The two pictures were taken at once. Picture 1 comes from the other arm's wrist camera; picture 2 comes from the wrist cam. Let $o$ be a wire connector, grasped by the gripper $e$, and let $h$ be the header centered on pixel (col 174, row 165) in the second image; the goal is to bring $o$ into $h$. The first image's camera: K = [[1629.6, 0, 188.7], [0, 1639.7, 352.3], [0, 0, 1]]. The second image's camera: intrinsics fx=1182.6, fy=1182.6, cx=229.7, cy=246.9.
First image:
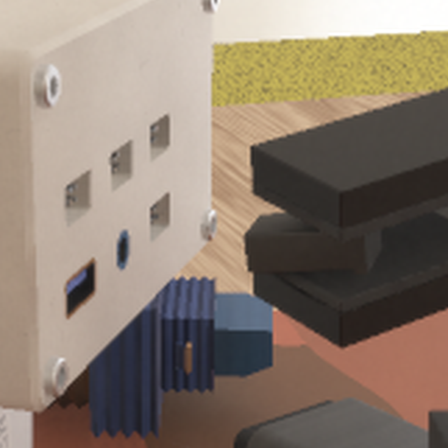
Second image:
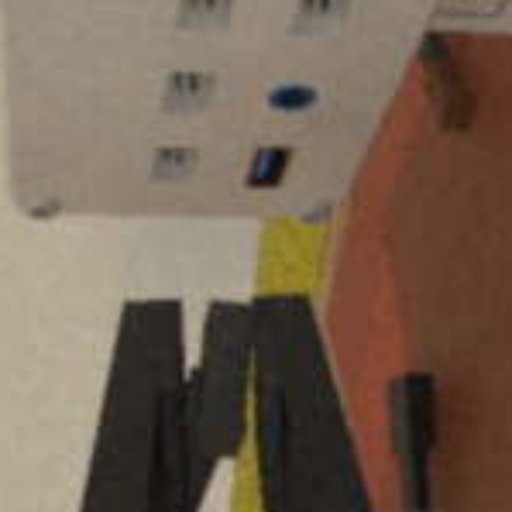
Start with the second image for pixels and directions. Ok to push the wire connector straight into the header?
No. Tilt the wire connector's tail end 7° right, pivoting on its tip. Move the wire connector 7 mm left and 5 mm to the far side. Then guide it straight in.
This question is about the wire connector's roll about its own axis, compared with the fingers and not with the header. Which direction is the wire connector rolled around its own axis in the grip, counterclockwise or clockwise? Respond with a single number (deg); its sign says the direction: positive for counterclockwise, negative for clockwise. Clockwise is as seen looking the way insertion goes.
-6
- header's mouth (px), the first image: [78, 198]
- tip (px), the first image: [253, 243]
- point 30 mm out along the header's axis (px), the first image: [263, 214]
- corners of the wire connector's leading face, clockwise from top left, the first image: [259, 213], [264, 251], [247, 274], [242, 234]
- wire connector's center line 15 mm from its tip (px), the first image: [347, 239]
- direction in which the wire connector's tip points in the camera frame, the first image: [-0.95, 0.02, 0.31]
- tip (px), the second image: [228, 315]
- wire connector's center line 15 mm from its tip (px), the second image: [219, 416]
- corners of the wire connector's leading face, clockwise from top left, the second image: [209, 297], [255, 303], [246, 332], [202, 326]
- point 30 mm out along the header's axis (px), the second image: [179, 347]
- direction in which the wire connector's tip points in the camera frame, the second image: [0.08, -0.90, 0.44]
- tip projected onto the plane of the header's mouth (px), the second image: [220, 148]
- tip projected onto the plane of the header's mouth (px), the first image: [91, 228]
